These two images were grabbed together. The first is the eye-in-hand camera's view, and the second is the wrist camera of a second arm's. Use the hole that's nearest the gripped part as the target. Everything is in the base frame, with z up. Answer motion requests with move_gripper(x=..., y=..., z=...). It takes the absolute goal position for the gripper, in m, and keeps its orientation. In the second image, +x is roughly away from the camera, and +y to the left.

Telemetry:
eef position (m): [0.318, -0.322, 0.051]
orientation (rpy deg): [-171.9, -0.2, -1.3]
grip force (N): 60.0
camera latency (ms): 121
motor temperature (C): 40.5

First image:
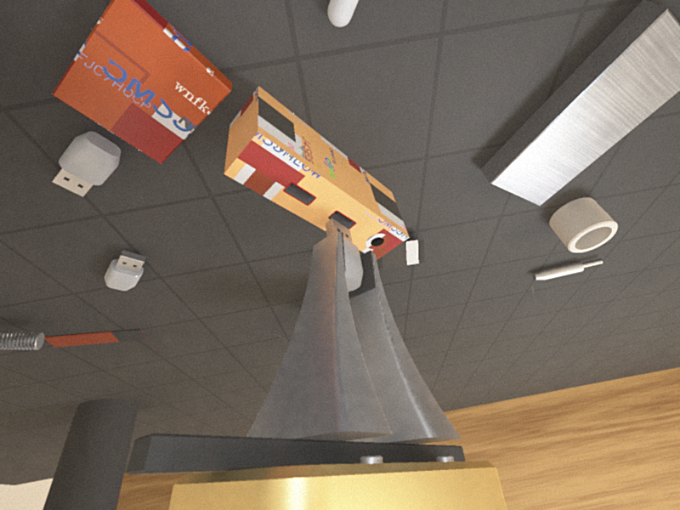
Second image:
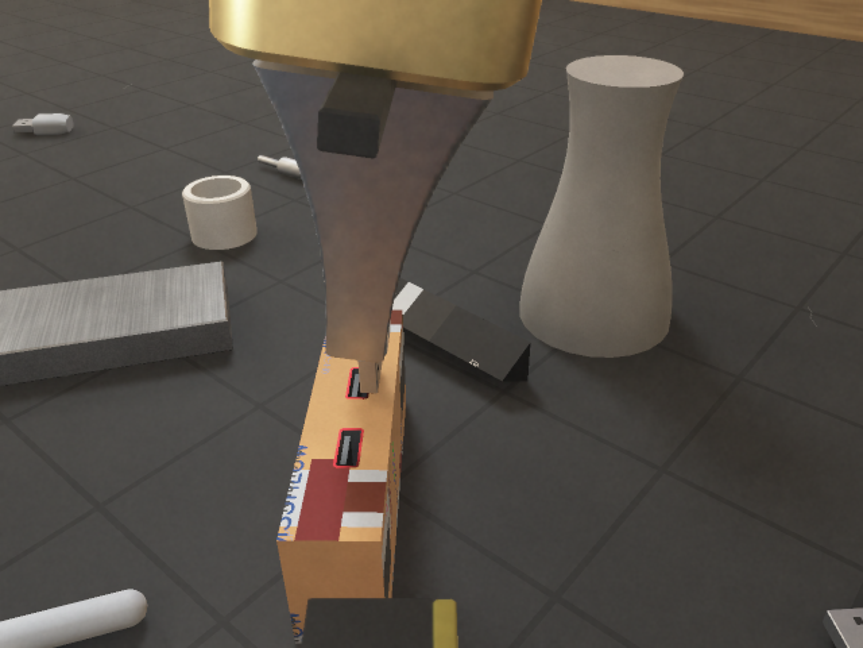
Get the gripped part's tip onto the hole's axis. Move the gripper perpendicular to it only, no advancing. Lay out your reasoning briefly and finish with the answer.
Now at [0.318, -0.322, 0.051]
Move by [0.000, 0.003, 0.000]
x: 0.318 + 0.000 = 0.318
y: -0.322 + 0.003 = -0.319
z: 0.051 + 0.000 = 0.051
Answer: move_gripper(x=0.318, y=-0.319, z=0.051)

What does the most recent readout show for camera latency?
121 ms
